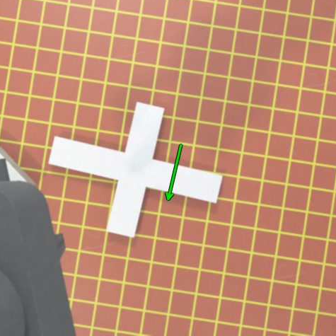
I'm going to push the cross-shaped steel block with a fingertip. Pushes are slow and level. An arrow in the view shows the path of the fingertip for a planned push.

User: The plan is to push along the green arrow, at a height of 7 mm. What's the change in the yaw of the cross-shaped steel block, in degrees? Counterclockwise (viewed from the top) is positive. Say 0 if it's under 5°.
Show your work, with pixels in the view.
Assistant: The push goes from (180, 145) to (168, 199).
In the view, it goes mostly down.
The center of mass is at (135, 169).
The push's line passes right of the center of mass.
Pushing down, right of the center of mass, turns it clockwise.
Answer: -27
